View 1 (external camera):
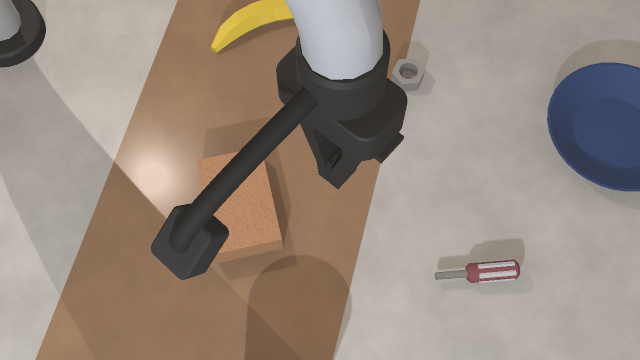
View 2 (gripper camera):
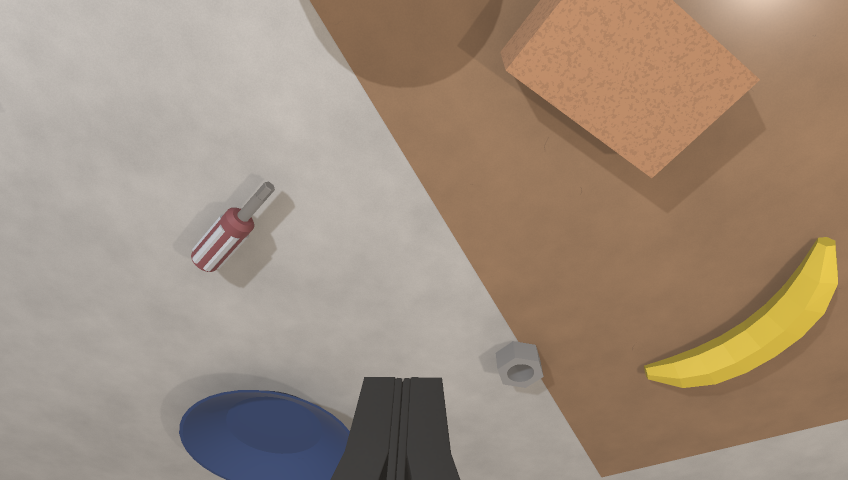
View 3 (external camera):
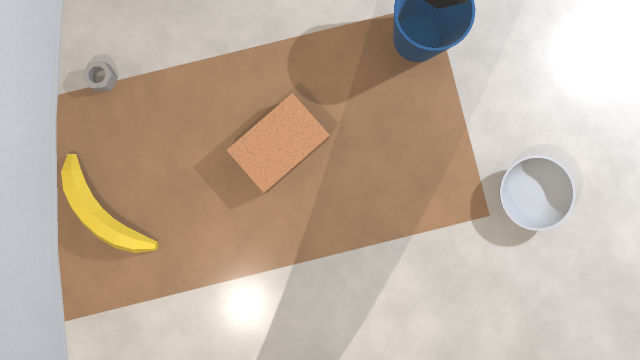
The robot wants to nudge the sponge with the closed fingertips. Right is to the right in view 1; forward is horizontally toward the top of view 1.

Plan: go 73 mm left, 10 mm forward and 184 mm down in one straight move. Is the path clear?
No.
